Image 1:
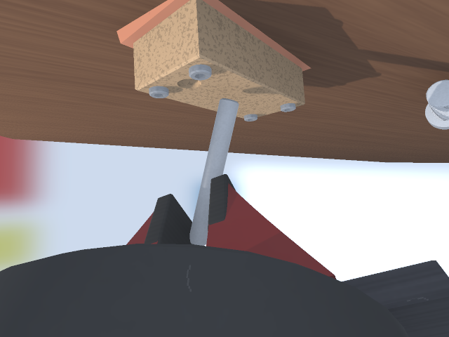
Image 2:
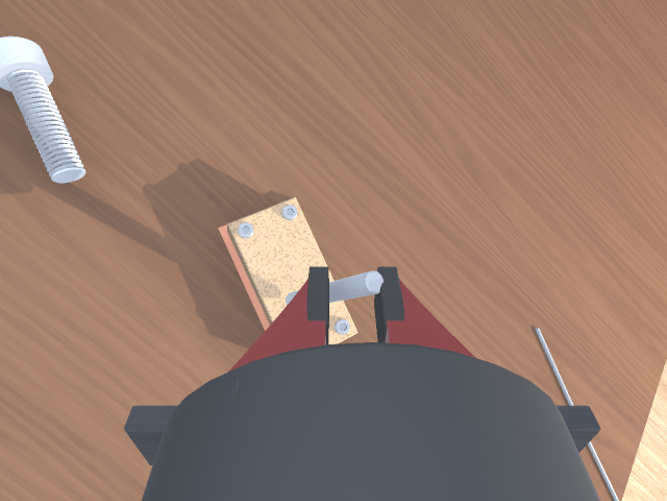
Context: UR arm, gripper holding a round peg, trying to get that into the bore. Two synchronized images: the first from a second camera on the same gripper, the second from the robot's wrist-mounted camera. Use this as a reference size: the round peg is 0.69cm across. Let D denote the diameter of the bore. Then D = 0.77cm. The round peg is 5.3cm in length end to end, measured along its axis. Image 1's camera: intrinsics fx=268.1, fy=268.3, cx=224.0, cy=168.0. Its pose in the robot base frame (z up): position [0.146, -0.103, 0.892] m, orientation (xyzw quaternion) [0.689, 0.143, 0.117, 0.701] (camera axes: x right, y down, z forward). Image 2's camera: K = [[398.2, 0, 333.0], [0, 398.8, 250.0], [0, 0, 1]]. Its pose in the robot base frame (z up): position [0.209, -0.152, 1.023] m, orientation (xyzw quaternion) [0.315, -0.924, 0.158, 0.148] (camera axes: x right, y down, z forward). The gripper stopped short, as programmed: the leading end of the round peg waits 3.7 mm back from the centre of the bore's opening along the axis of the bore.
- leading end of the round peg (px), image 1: x=229, y=100
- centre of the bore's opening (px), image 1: x=189, y=83
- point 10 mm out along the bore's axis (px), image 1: x=191, y=114
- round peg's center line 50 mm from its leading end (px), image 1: x=198, y=236
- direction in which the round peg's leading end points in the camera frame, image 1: [0.22, -0.97, -0.09]
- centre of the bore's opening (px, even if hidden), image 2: x=315, y=328
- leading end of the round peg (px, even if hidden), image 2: x=292, y=300
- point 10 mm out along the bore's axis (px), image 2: x=321, y=329
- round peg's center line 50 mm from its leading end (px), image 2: x=370, y=283
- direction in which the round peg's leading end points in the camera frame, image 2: [-0.55, 0.21, 0.81]
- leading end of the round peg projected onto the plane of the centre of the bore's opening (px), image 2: x=291, y=301
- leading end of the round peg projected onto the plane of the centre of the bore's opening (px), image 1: x=229, y=90

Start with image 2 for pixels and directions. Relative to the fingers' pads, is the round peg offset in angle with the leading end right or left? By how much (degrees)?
left, 33°

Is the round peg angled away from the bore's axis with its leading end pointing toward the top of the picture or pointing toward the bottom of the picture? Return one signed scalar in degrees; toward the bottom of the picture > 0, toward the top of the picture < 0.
+5

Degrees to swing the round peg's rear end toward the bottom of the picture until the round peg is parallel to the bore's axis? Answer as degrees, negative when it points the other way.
+5

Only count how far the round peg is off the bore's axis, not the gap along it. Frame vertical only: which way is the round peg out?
Toward the top

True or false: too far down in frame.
False

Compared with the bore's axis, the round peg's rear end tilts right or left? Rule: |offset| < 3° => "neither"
right

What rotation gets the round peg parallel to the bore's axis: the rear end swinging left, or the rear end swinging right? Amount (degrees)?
left, 19°

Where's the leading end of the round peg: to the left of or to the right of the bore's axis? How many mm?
left, 10 mm

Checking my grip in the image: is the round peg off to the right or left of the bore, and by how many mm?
Left, 10 mm

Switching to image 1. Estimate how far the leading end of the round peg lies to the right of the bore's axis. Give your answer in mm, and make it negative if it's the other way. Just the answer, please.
+13

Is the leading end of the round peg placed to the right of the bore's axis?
yes
